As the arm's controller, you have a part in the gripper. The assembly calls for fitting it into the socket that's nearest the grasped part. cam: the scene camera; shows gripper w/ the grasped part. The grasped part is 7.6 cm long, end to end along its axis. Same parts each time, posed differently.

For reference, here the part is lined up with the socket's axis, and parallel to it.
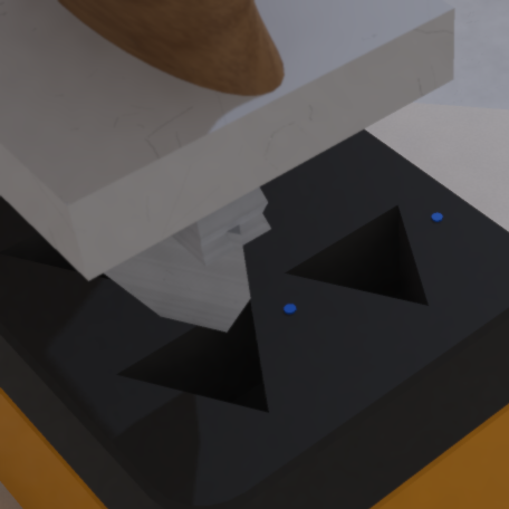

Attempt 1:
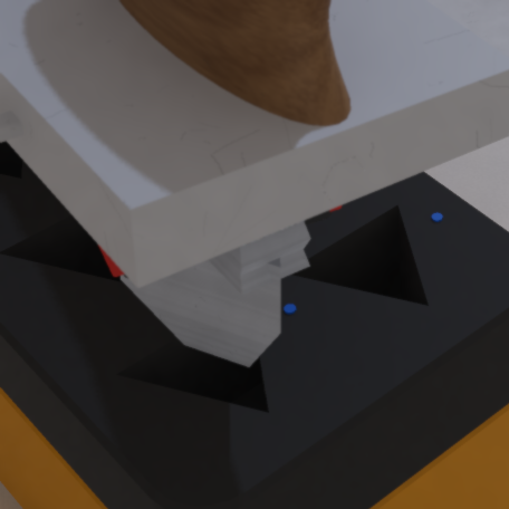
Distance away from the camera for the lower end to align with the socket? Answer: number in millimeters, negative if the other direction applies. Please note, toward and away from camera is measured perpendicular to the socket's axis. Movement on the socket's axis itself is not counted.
4.7

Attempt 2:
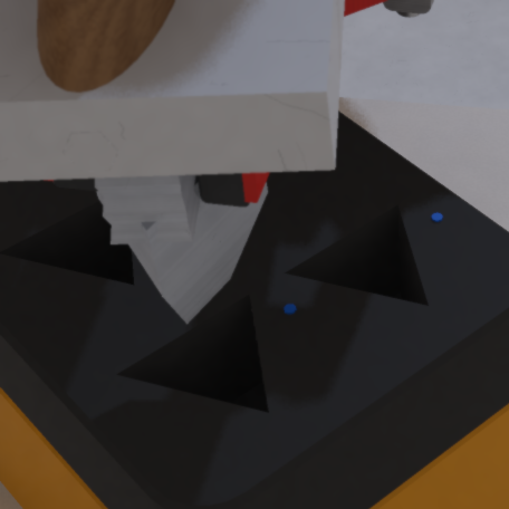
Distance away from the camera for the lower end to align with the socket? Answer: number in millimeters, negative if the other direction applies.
-1.9

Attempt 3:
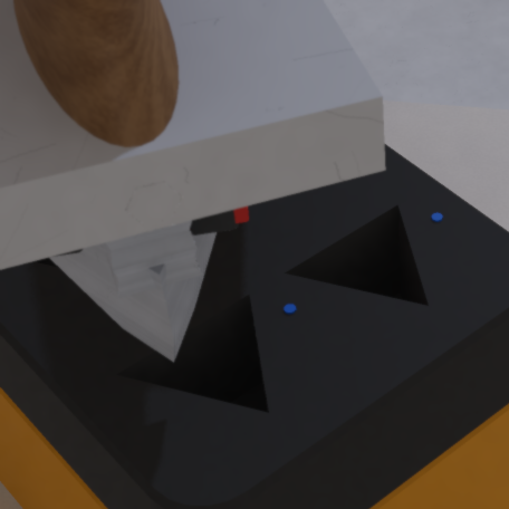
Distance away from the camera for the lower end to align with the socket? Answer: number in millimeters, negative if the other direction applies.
3.5

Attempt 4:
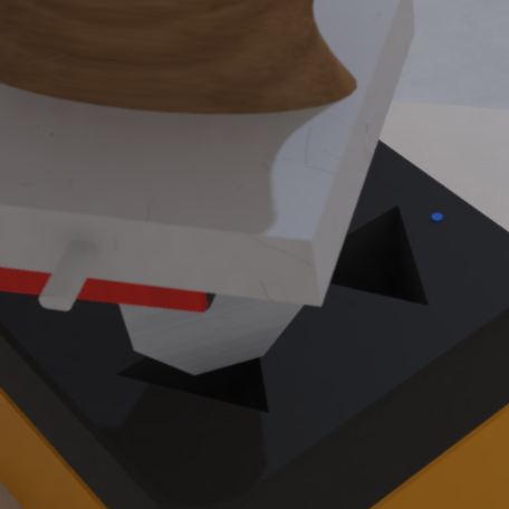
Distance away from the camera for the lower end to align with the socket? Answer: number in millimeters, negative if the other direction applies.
1.2

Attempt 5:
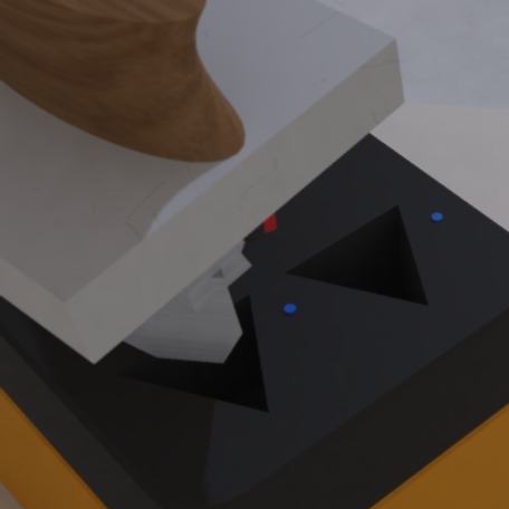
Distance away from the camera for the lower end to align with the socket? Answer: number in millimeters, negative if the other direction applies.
-1.3
